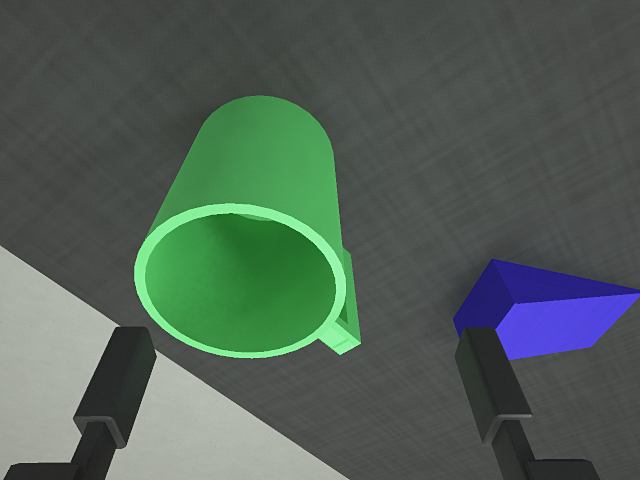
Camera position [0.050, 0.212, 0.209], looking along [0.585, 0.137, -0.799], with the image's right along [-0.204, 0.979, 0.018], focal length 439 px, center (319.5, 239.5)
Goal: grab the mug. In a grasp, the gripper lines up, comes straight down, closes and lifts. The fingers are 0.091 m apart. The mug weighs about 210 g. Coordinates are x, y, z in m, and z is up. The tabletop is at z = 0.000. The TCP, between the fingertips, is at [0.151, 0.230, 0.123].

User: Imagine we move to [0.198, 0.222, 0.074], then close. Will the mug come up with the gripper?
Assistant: Yes
